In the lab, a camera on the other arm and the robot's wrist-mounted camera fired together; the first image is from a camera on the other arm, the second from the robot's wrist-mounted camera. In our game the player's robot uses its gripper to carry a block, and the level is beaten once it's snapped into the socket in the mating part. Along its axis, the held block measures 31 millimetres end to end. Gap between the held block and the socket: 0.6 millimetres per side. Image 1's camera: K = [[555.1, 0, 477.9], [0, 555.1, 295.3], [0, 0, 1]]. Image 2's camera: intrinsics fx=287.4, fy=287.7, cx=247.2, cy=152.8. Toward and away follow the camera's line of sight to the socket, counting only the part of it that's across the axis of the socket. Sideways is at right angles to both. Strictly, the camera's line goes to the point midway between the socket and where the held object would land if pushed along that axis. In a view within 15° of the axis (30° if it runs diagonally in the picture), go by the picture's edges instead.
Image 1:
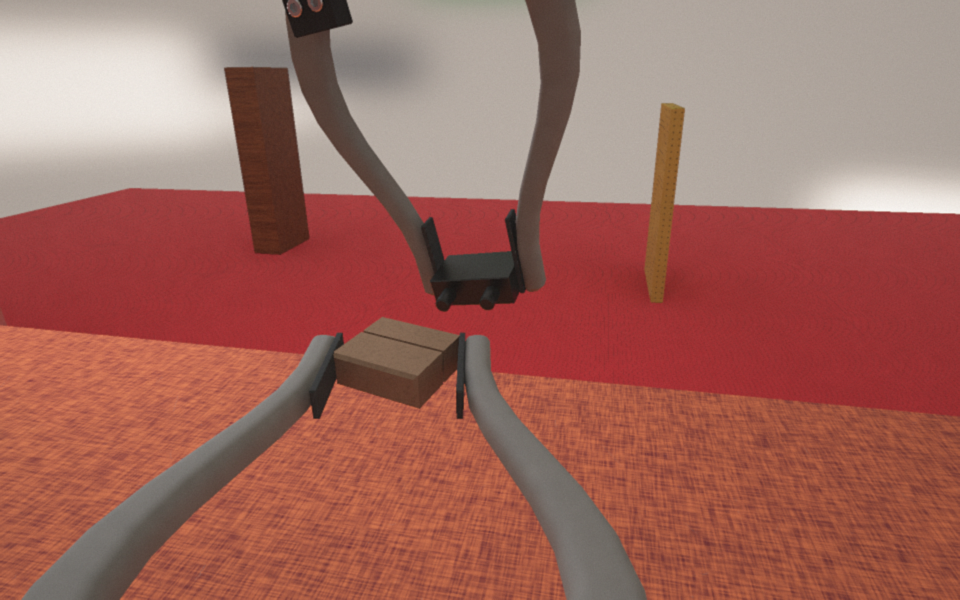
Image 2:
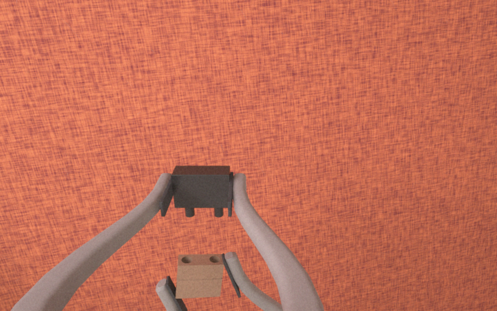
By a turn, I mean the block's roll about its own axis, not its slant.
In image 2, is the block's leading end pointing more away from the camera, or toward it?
away
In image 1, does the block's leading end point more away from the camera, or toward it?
toward
